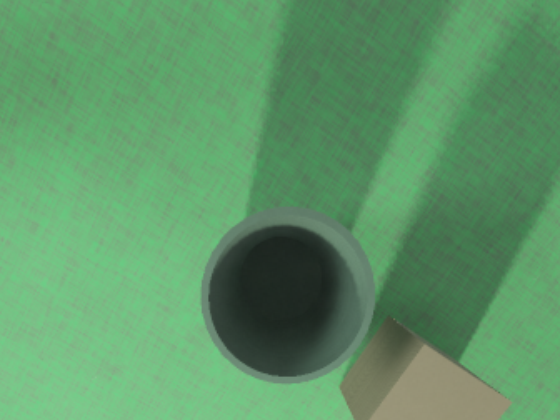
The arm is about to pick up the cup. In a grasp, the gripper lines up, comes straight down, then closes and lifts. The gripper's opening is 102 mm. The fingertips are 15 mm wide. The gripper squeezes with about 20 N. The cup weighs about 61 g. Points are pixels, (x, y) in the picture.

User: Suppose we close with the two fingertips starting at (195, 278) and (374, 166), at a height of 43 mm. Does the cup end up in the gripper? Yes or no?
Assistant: No
